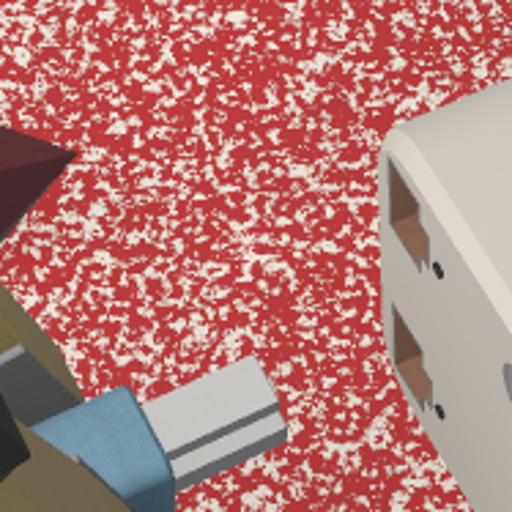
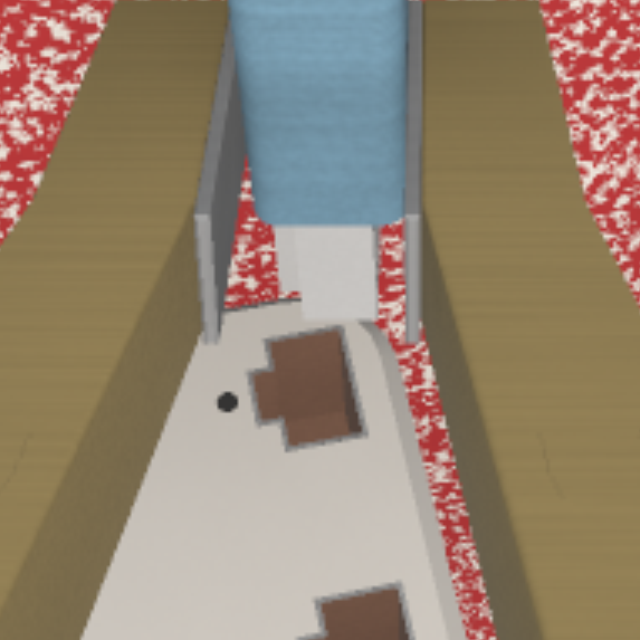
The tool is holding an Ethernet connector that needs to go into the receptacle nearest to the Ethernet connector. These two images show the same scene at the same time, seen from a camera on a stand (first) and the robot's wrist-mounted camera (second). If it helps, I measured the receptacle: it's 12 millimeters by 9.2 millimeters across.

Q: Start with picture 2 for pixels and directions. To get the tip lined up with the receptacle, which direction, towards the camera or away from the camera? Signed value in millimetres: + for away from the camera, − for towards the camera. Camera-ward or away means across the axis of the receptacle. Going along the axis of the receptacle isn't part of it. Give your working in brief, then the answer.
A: Picture 2: tip at (342, 270), receptacle at (314, 386)
Picture 1: tip at (267, 394), receptacle at (408, 357)
Let g be the gap along the axis, d the offset away from picture 2's camera, and s the offset to the right in picture 2
s ≈ 3.4 mm
In picture 2 it looks 10.1 mm out along the axis: 0.54 g + 0.84 d - 0.01 s = 10.1
In picture 1 it looks 17.0 mm out along the axis: 0.97 g + 0.22 d + 0.1 s = 17.0
Solving: g = 16.9 mm, d = 1.2 mm
Answer: -1.2
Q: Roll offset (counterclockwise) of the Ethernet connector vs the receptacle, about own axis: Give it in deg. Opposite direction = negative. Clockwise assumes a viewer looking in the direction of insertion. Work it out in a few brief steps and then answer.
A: Across its tip, its midline runs from (294, 270) to (391, 269)
Matched to the receptacle, that would run from (294, 279) to (390, 261)
So it's rolled about 12° clockwise
Answer: -12
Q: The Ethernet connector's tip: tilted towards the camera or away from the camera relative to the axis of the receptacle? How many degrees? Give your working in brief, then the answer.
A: If it were straight, the Ethernet connector would be seen about 36° from end-on
It's seen about 39° from end-on
Its back end leans 39 - 36 = 3° away from the camera, so its tip points towards the camera
Answer: Towards, 3°
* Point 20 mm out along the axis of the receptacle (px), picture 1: (256, 423)
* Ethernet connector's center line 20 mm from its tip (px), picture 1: (114, 465)
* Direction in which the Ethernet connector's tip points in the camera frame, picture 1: [0.89, -0.42, 0.17]
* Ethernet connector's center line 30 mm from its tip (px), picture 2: (324, 34)
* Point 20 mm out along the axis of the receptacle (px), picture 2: (303, 264)
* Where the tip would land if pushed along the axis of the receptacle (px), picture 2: (349, 372)
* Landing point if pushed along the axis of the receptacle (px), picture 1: (395, 340)
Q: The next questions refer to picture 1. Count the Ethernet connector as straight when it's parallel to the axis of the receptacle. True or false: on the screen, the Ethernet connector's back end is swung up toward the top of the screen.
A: False
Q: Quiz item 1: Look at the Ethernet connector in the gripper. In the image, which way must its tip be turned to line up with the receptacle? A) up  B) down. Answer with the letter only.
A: B
